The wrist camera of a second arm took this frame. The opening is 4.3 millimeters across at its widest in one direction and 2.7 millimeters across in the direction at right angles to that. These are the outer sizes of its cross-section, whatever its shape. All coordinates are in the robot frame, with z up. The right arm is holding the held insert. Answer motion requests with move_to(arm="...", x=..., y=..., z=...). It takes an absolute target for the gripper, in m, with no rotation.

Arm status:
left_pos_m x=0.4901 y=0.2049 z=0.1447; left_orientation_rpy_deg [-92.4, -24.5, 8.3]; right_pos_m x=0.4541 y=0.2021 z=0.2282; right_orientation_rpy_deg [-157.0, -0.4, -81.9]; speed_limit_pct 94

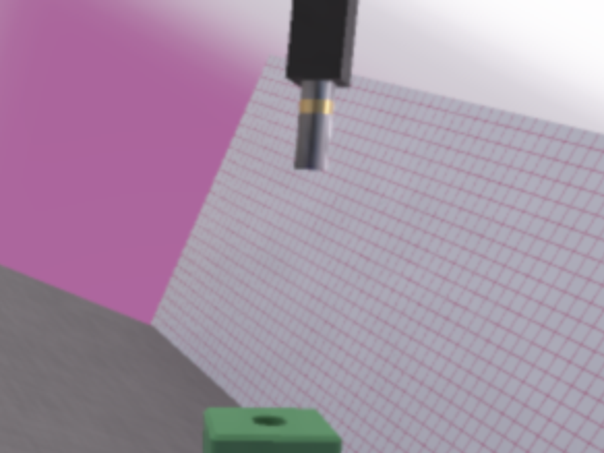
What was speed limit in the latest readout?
94%
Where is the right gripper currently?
x=0.4541 y=0.2021 z=0.2282
